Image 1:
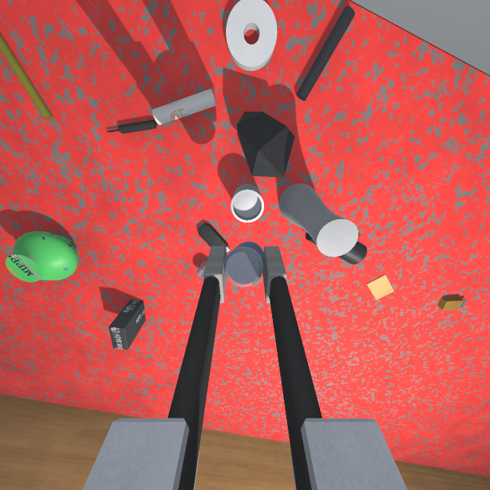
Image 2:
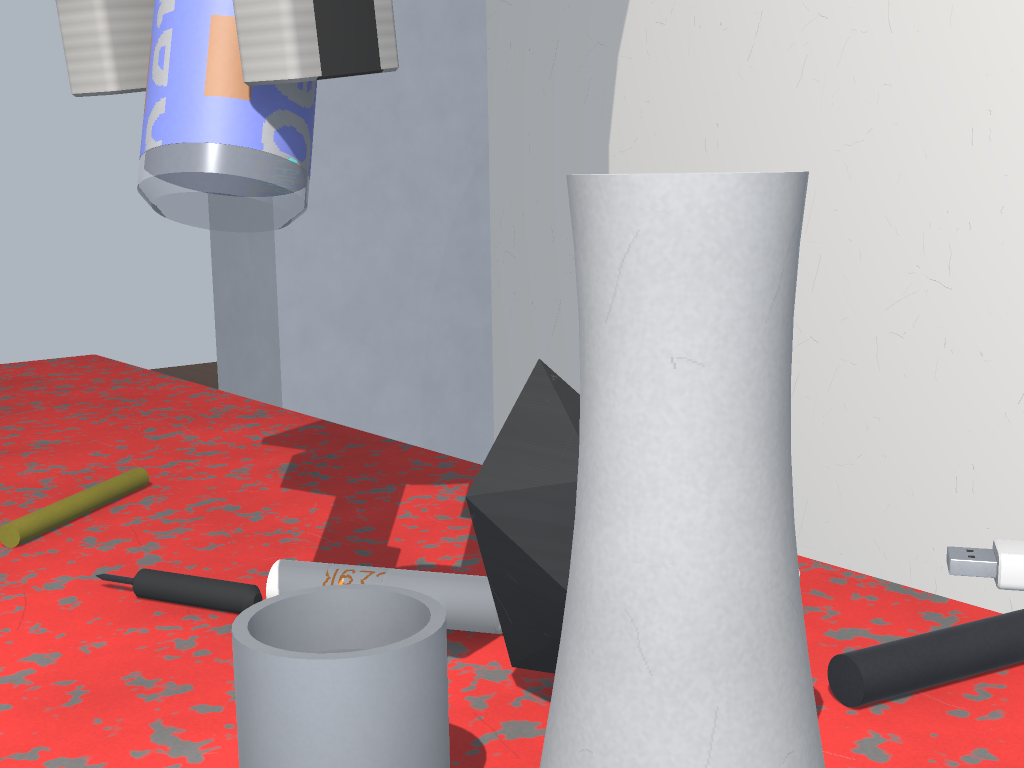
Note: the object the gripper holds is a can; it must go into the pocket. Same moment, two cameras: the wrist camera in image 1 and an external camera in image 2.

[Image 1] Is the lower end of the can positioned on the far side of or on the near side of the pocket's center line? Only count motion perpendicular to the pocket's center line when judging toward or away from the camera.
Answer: Far side

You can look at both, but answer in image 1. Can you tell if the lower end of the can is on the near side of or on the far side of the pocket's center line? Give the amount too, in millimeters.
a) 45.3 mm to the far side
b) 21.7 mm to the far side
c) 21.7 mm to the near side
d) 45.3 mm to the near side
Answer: b

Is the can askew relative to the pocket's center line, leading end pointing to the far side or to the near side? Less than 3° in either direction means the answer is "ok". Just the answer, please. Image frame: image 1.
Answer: Far side

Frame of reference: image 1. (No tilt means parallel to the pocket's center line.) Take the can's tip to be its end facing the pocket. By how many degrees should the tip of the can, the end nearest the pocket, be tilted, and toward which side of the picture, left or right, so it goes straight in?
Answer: 6° to the left

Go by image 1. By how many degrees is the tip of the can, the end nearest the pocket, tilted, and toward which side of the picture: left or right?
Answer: 6° to the right
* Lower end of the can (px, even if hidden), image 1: (249, 255)
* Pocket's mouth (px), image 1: (247, 206)
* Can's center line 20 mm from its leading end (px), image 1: (246, 261)
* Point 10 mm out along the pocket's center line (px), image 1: (247, 209)
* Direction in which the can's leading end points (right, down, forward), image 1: [0.12, -0.12, 0.98]
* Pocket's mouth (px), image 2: (340, 618)
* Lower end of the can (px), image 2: (222, 213)
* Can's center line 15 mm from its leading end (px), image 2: (231, 108)
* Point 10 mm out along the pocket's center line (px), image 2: (337, 558)
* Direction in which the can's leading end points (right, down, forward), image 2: [-0.05, 0.99, -0.16]
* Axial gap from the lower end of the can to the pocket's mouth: 65.0 mm
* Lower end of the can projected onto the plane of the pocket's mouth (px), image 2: (246, 665)
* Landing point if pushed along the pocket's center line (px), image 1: (248, 226)

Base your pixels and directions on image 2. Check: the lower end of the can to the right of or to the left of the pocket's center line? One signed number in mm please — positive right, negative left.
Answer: -14.2

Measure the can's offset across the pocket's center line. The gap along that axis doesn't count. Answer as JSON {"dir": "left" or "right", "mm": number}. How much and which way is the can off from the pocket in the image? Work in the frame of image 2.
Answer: {"dir": "left", "mm": 14.2}
